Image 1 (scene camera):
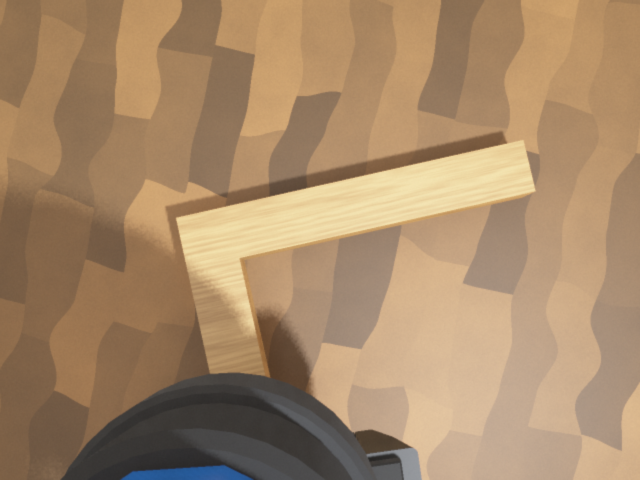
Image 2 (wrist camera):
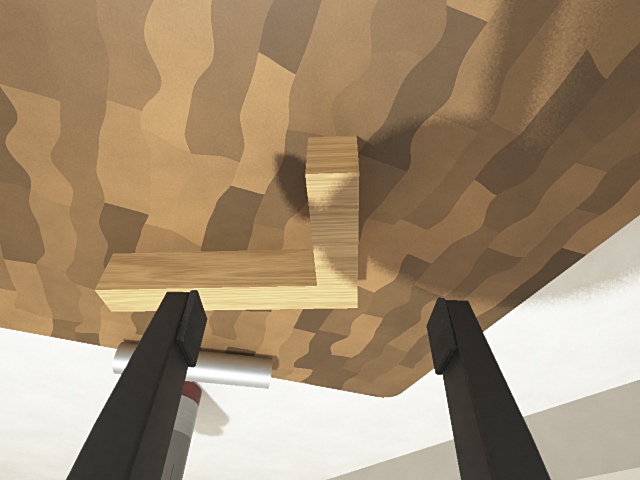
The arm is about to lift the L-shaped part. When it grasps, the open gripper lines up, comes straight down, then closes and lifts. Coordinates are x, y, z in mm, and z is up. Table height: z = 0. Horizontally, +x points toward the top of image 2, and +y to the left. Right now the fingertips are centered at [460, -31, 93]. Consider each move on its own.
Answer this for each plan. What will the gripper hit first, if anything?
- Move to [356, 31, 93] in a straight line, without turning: Nothing
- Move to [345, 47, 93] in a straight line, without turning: Nothing
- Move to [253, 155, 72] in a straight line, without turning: Nothing
